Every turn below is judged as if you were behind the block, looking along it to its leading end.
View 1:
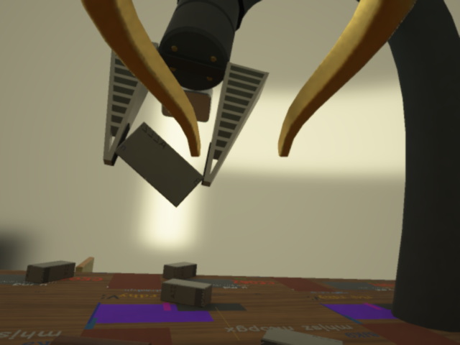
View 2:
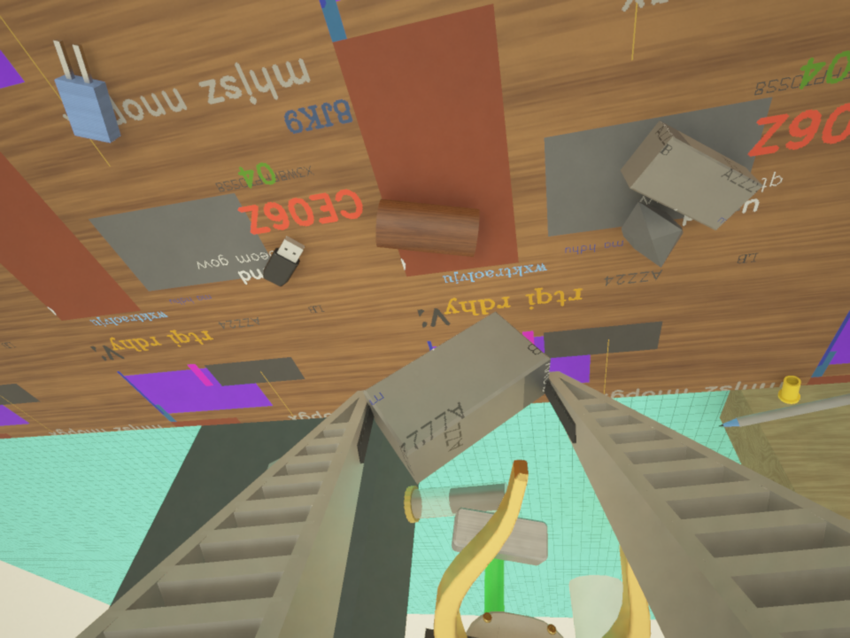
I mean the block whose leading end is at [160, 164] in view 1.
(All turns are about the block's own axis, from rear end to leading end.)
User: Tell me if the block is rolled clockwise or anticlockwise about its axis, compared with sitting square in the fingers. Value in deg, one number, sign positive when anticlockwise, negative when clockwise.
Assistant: 30
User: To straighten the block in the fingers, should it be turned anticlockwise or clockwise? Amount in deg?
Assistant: Clockwise, 30°
